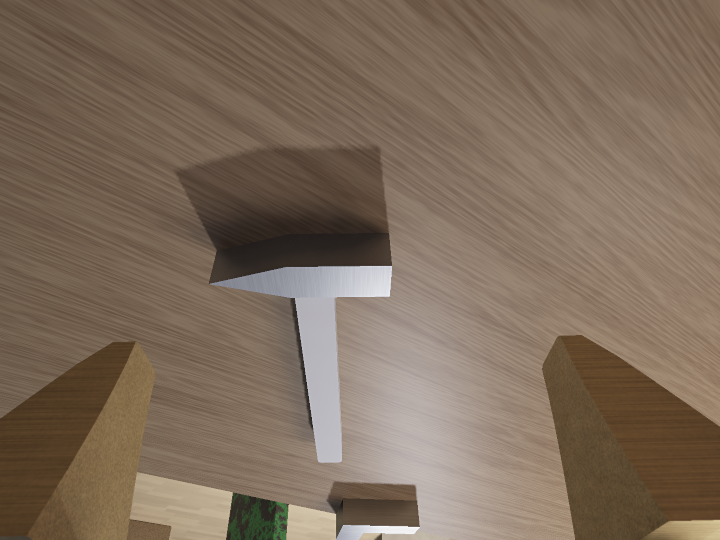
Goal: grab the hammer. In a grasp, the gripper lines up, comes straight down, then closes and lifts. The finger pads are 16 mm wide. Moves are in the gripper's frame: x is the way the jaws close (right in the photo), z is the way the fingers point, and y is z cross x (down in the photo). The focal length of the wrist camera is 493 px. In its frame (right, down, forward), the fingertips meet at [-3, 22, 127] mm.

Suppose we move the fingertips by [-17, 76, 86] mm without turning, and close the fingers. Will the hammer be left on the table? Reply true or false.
false
